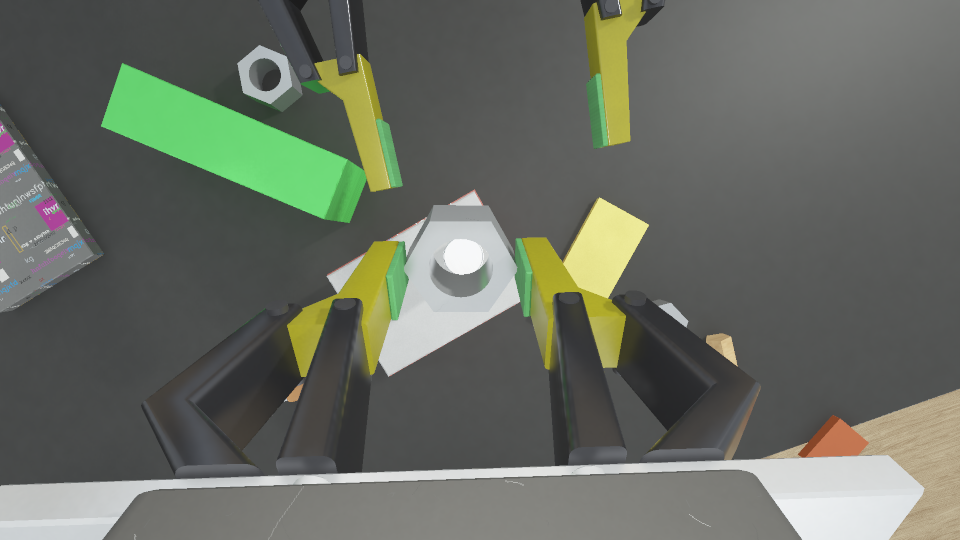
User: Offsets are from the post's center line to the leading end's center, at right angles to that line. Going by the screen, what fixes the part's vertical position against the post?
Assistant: Bring it lower

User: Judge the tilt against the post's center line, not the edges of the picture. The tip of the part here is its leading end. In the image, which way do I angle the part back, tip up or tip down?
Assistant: Tip down

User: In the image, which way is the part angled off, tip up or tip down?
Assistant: Tip up

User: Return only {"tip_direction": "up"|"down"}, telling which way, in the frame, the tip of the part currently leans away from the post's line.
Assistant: {"tip_direction": "up"}
